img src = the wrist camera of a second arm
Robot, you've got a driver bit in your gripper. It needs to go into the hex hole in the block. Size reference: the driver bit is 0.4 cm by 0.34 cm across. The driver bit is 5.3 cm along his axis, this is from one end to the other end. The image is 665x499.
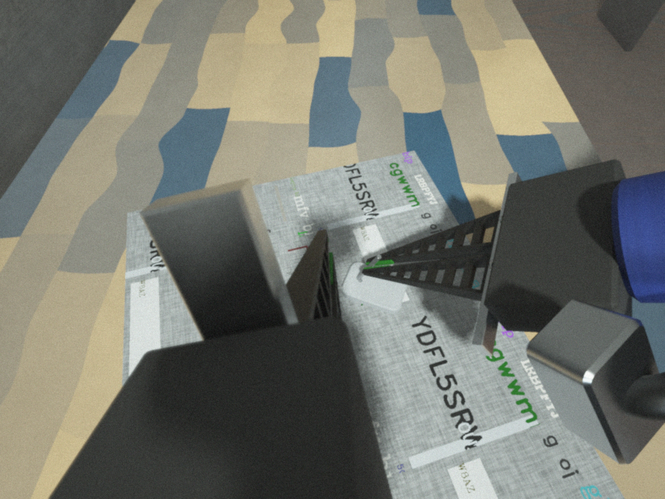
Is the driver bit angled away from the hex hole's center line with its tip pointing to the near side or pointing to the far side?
Far side
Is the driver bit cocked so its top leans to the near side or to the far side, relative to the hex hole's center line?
Near side
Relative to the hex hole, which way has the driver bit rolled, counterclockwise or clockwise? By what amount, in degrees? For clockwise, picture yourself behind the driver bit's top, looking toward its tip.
Hard to tell from this view: probably between 13.0° clockwise and 47.0° counterclockwise. I'd look again from closer, or from another side.
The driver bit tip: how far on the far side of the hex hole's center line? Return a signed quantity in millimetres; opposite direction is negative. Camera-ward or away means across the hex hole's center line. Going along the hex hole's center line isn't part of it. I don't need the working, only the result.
0.4
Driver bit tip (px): x=358, y=278
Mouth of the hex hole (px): x=360, y=280
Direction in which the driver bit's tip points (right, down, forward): [-0.24, 0.39, 0.89]
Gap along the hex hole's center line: 1.8 mm
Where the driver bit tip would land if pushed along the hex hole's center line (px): x=358, y=279
